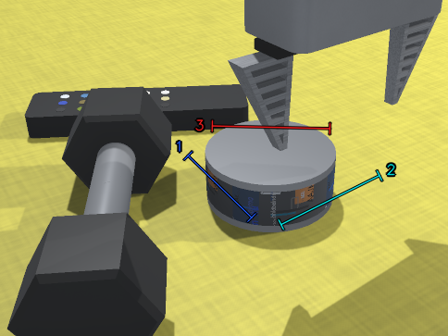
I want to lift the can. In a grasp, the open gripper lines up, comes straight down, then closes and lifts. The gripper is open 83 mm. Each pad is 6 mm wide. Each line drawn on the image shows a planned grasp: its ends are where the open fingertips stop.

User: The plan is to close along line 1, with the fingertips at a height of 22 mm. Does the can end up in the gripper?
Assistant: No.
